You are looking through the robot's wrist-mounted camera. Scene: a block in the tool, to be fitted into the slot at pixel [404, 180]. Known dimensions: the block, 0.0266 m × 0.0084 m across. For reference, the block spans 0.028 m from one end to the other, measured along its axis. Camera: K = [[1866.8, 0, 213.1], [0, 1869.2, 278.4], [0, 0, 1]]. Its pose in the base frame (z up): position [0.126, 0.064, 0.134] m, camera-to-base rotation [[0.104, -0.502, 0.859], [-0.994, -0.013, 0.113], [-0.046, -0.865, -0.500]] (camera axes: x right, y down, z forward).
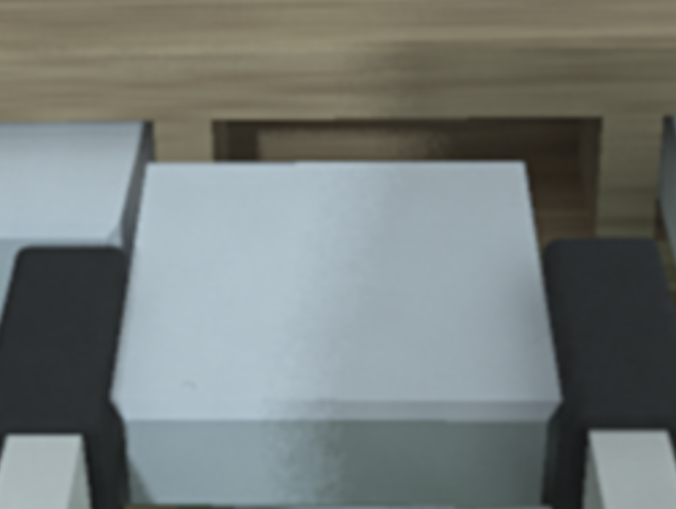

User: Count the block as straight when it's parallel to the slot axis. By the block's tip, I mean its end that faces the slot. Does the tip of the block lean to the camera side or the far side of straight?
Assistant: It leans to the camera side, by 4.9°.

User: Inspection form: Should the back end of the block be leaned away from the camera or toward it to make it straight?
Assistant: The back end should be leaned 4.9° toward the camera.

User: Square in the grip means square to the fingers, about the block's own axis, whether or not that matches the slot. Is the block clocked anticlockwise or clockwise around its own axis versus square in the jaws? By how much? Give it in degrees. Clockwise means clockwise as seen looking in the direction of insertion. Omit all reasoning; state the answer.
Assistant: 0.8° clockwise

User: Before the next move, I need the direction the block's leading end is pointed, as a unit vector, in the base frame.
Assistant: [1.00, 0.05, 0.09]

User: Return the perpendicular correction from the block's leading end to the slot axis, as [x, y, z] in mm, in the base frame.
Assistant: [0.2, -5.2, -0.2]

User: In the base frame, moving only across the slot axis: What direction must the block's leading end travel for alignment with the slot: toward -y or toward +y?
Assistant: -y

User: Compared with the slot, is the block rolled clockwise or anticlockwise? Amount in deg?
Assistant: 0.8° clockwise
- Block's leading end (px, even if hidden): (334, 206)
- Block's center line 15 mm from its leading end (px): (334, 329)
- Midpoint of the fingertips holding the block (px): (334, 323)
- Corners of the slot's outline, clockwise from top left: (210, 119), (603, 115), (595, 240), (217, 242)
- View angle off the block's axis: 32.8°
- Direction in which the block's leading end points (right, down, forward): [0.05, -0.57, 0.82]
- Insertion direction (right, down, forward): [0.07, -0.50, 0.86]
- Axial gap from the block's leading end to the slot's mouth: 4 mm
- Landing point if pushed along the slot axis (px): (335, 178)
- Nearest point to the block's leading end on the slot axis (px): (405, 208)
